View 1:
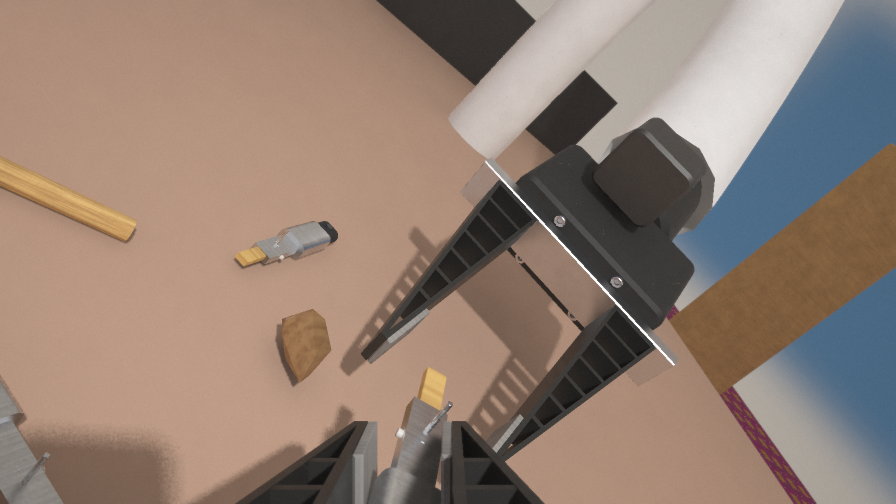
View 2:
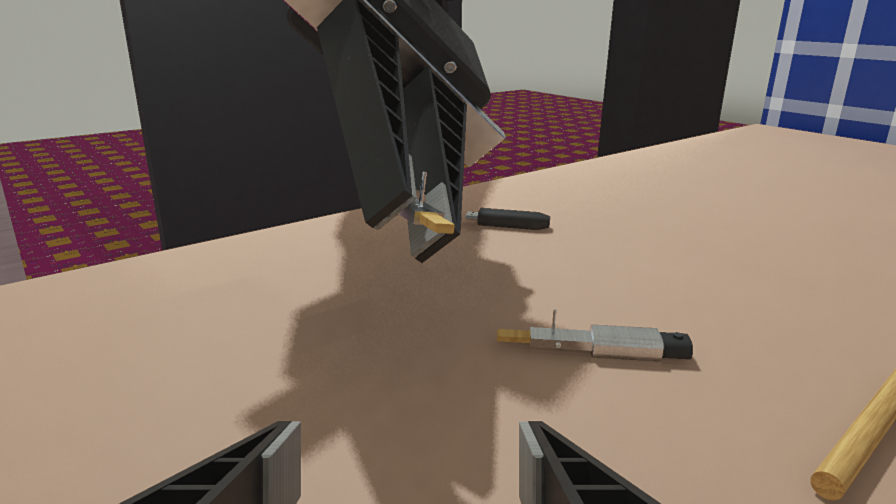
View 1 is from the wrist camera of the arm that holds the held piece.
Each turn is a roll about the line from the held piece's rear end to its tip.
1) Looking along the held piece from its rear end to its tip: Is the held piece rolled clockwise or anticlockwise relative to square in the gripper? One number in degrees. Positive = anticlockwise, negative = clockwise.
-32
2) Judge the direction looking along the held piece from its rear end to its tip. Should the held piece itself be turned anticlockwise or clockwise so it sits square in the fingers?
Anticlockwise
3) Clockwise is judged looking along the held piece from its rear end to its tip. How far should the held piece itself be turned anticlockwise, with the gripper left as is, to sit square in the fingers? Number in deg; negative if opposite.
32
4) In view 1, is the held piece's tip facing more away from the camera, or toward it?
Away
